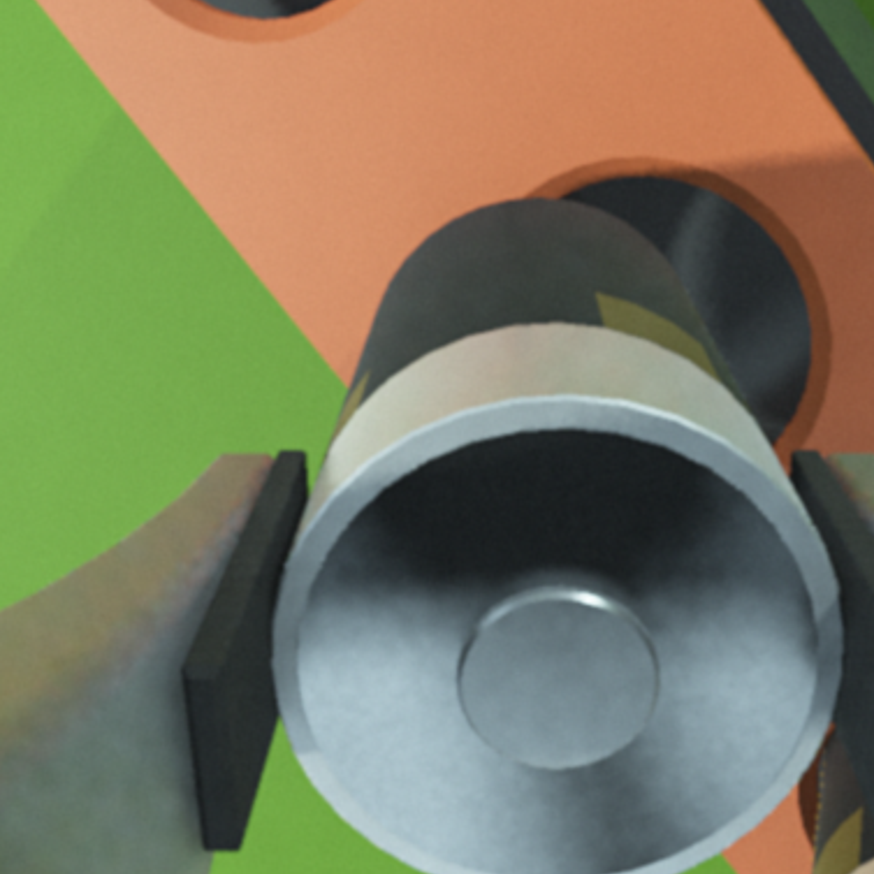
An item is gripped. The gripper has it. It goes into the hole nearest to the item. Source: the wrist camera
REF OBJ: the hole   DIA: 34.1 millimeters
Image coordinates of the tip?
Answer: (534, 366)
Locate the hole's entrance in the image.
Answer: (637, 353)
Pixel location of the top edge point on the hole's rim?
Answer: (644, 178)
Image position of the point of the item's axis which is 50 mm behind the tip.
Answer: (551, 588)
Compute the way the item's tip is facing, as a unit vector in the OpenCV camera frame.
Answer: [0.00, -0.43, 0.90]
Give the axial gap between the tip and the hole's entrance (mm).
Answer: 4.4 mm
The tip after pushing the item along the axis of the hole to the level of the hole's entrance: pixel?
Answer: (545, 354)
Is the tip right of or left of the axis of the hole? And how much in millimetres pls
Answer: Left, 9.5 mm
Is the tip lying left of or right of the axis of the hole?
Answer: Left
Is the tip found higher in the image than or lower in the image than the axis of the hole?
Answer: Lower
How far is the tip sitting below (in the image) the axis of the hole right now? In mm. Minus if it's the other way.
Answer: 0.8
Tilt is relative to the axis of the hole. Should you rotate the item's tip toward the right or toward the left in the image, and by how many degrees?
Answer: Toward the right, 16°
